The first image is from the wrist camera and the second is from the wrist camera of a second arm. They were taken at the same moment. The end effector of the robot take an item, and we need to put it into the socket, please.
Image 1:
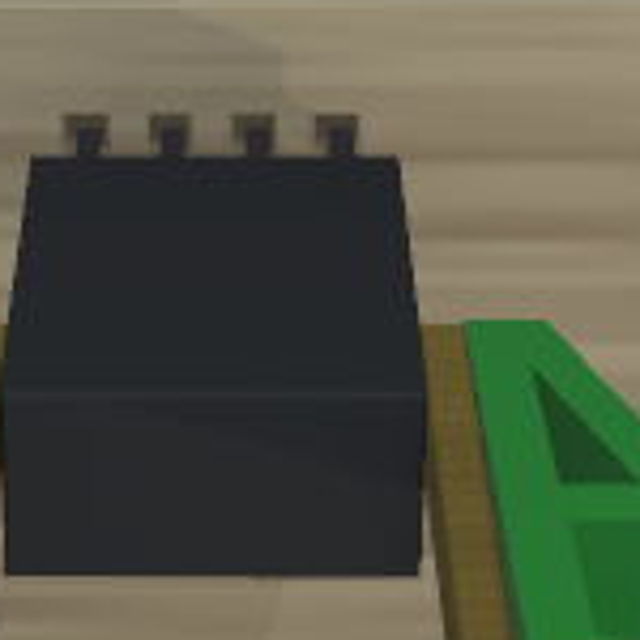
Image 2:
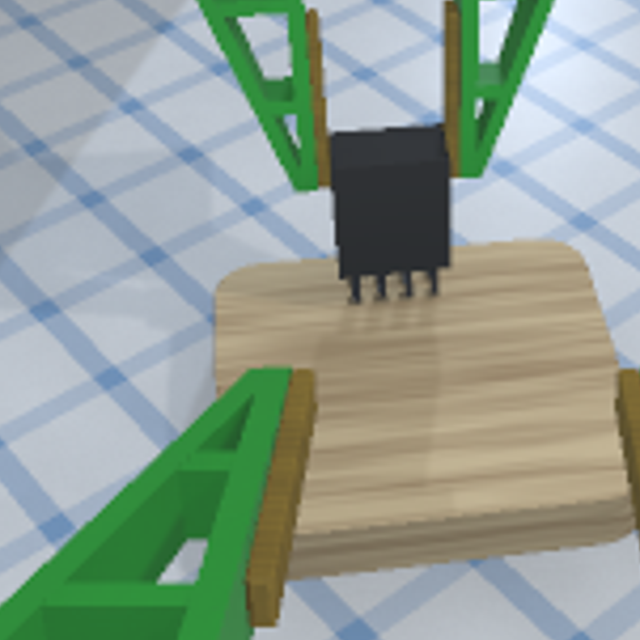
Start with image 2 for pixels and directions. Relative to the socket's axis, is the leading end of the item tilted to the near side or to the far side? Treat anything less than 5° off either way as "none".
none
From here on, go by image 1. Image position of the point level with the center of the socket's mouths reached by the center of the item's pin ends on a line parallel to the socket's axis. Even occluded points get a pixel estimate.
[215, 174]
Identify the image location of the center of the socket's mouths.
[210, 172]
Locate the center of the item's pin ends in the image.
[215, 176]
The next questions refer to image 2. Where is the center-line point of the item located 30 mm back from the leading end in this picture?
[388, 165]
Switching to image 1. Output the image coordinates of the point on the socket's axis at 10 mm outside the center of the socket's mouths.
[210, 250]
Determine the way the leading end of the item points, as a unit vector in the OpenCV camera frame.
[0.00, -0.45, 0.89]
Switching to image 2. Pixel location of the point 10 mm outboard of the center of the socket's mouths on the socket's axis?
[391, 249]
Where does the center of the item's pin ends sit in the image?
[394, 287]
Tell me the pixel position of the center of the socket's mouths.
[392, 287]
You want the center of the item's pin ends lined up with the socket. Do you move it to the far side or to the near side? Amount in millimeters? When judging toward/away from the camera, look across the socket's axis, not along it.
Far side, 0.1 mm
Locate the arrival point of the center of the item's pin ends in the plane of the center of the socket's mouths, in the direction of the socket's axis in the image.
[394, 288]
